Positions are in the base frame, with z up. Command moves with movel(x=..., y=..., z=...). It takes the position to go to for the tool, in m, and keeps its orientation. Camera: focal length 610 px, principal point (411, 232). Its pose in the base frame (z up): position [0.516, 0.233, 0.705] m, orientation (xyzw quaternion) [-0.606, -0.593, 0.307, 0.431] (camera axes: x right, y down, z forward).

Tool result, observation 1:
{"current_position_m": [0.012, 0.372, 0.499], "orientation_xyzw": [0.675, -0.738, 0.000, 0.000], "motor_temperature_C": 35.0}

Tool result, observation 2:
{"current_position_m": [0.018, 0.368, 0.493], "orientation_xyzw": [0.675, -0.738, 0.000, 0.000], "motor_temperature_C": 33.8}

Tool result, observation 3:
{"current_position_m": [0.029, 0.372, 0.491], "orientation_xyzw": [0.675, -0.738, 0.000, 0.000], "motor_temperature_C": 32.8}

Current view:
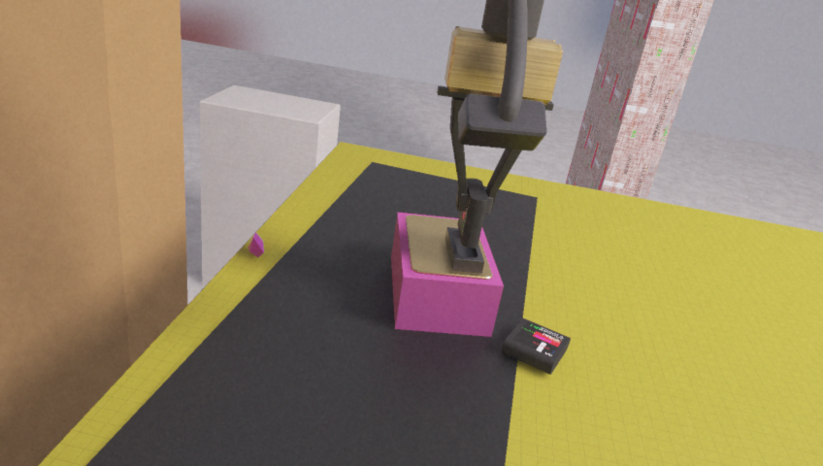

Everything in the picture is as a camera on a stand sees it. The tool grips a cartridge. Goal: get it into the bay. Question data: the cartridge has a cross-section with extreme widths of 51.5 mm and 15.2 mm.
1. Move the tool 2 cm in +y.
movel(x=0.029, y=0.392, z=0.491)

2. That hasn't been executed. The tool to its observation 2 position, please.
movel(x=0.018, y=0.368, z=0.493)
